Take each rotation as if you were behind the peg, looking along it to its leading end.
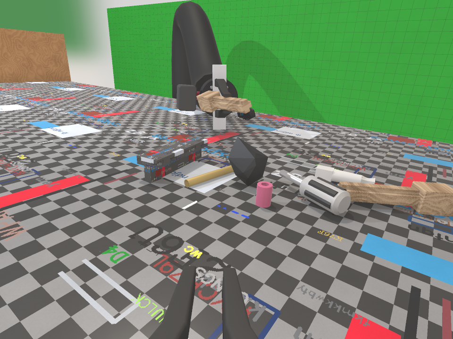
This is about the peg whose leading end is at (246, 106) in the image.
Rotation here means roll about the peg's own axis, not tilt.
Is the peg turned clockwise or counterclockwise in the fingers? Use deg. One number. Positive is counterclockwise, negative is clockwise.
-20
